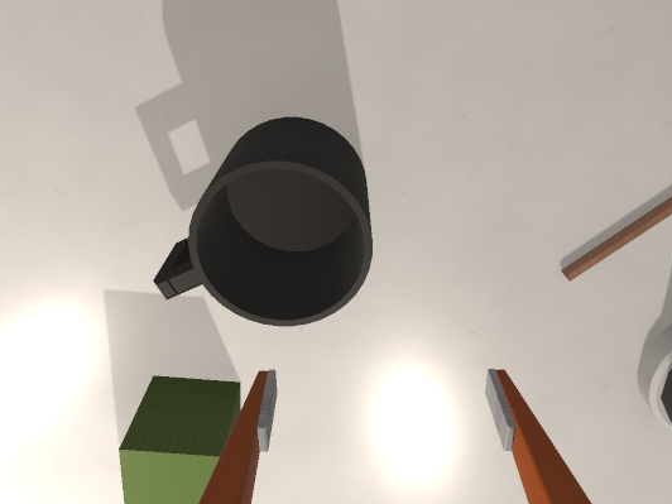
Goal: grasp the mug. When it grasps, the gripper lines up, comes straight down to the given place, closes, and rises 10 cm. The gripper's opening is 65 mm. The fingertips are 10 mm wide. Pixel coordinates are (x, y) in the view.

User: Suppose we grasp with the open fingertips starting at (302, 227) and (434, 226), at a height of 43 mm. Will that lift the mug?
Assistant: Yes.
